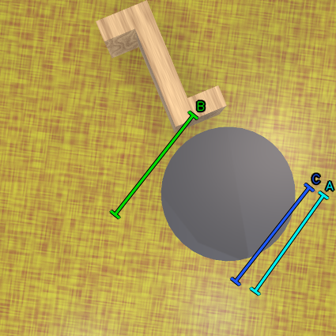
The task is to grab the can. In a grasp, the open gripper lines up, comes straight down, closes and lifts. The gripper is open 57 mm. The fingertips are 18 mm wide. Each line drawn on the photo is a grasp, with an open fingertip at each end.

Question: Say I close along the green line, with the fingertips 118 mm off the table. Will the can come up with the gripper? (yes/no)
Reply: no
